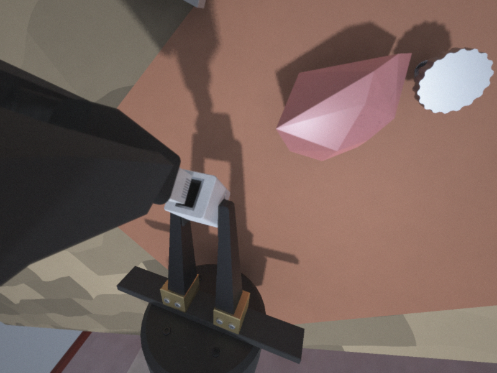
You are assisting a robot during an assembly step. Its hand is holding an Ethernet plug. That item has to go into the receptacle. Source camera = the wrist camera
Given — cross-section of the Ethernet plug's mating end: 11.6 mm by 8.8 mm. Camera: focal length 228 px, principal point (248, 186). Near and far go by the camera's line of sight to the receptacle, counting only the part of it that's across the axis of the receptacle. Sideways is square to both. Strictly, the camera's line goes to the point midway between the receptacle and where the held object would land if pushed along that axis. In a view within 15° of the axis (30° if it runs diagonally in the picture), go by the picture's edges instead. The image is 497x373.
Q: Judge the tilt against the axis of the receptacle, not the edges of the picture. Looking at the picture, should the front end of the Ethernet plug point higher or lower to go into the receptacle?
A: lower

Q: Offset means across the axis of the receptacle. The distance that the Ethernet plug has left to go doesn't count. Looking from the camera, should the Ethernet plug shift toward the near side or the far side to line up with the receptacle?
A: Near side

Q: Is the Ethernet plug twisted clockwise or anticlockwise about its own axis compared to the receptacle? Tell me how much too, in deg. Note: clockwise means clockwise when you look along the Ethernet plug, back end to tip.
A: 2° anticlockwise

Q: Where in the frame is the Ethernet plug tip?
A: (181, 188)

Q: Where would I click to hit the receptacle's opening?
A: (189, 192)

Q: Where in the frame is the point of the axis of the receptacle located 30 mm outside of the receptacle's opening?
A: (147, 163)

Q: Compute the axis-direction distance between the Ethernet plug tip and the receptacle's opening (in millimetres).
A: 5

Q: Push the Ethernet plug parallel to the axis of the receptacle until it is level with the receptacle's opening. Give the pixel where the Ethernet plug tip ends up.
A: (186, 192)

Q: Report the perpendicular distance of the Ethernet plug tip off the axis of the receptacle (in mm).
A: 2
